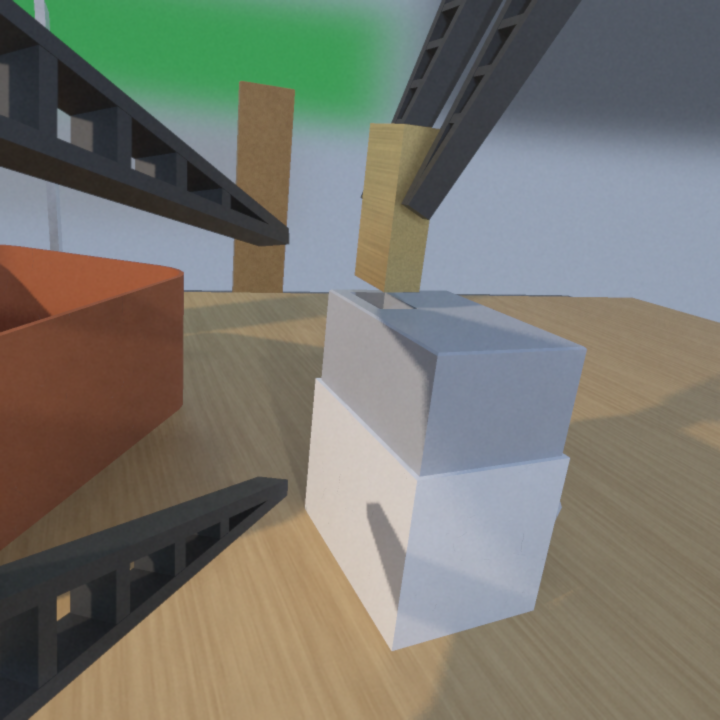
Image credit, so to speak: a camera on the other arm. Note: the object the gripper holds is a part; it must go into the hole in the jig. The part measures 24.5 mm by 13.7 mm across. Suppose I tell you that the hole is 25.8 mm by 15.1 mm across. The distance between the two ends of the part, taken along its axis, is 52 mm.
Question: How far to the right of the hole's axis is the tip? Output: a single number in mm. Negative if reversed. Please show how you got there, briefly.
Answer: Tip at (385, 283), hole at (382, 300)
Gap along the axis ≈ 6.6 mm
Pushed straight in, it lands at (383, 301)
Its miss has a component of 1.1 px right
Scale that way ≈ 2.76 px/mm
Offset = 1.1 / 2.76 = 0.4 mm
Answer: 0.4
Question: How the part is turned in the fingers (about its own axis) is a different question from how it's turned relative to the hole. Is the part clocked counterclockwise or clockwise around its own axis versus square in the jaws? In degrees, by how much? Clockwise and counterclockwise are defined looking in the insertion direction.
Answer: Clockwise, 1°
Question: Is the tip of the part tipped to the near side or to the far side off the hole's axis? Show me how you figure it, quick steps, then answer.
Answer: If it were straight, the part would be seen about 80° from end-on
It's seen about 78° from end-on
Its top leans 80 - 78 = 2° to the near side, so its tip points to the far side
Answer: Far side
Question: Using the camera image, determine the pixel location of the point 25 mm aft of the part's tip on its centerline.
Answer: (394, 211)
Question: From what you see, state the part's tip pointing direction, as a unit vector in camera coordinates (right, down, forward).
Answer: [-0.11, 0.93, 0.34]
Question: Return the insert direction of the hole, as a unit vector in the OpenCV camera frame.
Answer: [-0.10, 0.95, 0.31]
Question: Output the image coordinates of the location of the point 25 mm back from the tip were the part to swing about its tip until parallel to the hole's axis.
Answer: (394, 211)
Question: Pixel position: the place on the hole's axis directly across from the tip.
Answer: (384, 282)
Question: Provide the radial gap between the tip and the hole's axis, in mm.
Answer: 2.8 mm
